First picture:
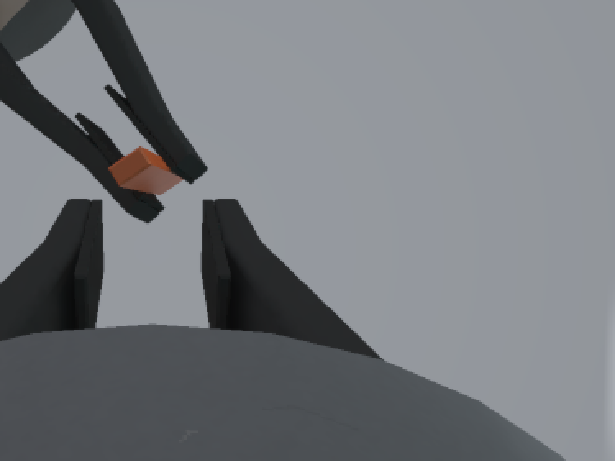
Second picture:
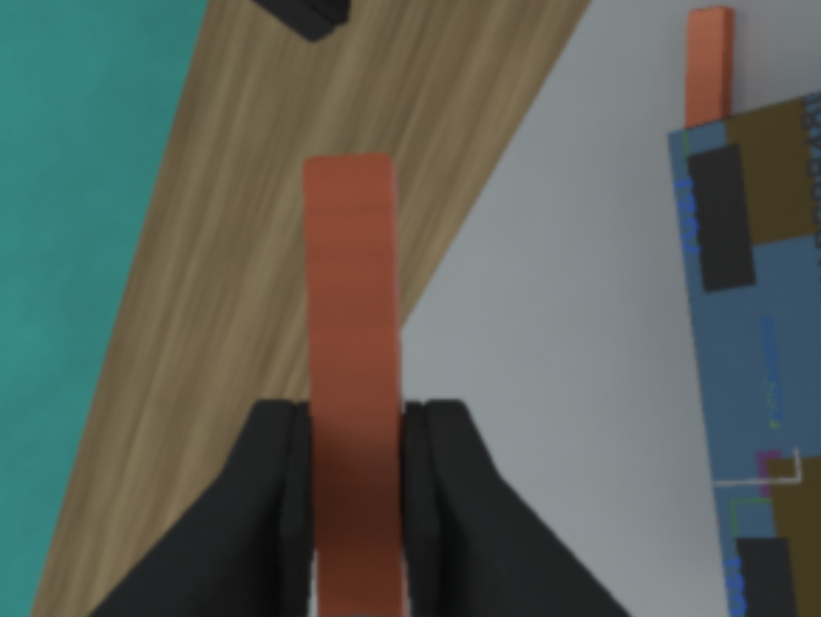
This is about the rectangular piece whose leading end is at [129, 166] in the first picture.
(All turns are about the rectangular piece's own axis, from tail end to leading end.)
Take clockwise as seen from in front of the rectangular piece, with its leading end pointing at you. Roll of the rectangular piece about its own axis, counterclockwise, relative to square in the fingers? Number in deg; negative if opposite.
-9

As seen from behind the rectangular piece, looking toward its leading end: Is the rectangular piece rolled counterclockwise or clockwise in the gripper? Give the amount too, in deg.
9° counterclockwise

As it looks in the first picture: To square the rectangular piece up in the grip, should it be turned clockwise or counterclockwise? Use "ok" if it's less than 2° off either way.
counterclockwise
